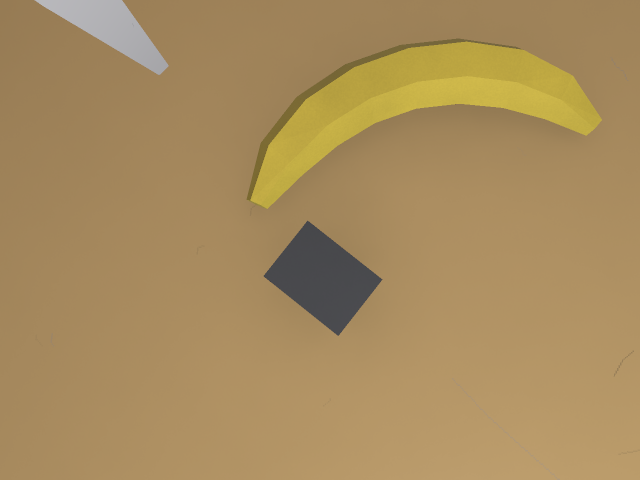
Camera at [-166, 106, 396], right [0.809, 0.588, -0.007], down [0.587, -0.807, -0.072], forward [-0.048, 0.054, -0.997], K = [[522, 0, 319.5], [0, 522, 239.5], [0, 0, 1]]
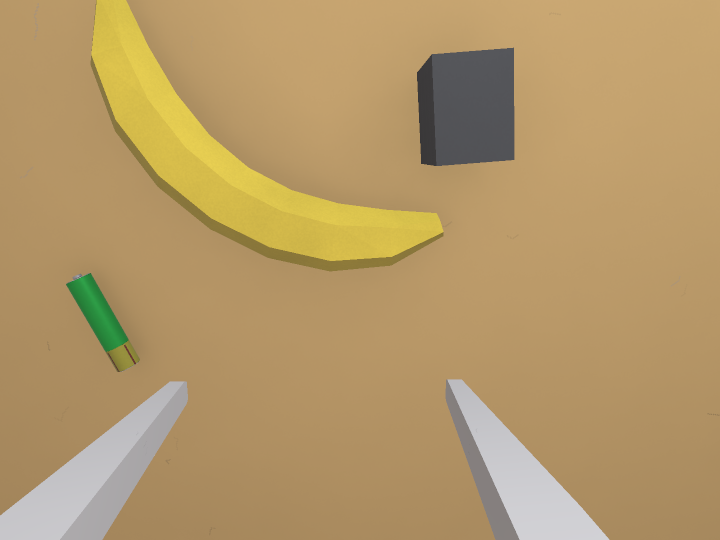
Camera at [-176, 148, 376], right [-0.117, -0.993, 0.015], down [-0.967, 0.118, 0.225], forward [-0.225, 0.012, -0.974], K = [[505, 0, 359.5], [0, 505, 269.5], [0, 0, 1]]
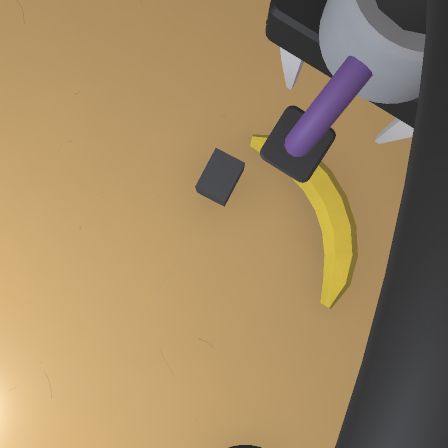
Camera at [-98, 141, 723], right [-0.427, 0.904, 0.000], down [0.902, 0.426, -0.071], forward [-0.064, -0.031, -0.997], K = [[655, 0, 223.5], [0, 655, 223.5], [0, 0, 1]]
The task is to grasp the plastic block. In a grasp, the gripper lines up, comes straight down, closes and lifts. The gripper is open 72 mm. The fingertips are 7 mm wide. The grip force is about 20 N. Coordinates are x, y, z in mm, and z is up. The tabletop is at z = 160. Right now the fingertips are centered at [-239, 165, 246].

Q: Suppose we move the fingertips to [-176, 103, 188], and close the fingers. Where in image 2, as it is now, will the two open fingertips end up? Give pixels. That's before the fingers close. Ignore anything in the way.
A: [375, 139] and [573, 139]

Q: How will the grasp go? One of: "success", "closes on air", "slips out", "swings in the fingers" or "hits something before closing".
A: success

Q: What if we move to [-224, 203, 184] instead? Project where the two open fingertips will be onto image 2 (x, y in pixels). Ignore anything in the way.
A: [135, 295] and [319, 294]

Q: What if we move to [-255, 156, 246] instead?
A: [230, 439] and [482, 437]
